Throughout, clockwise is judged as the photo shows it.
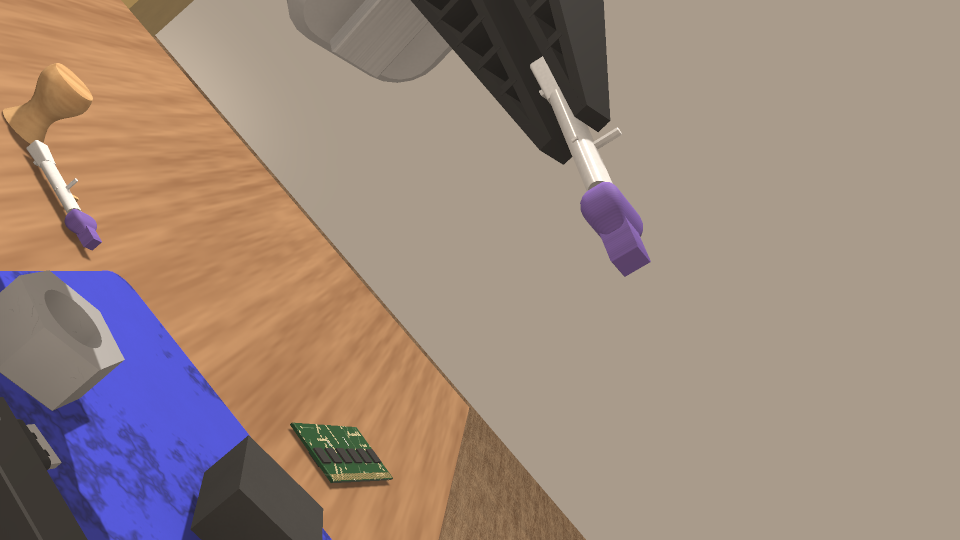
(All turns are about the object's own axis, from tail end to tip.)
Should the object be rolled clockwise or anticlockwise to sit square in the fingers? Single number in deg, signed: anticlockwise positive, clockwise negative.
+15

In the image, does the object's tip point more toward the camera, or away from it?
Toward

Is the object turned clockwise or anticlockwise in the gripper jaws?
Clockwise
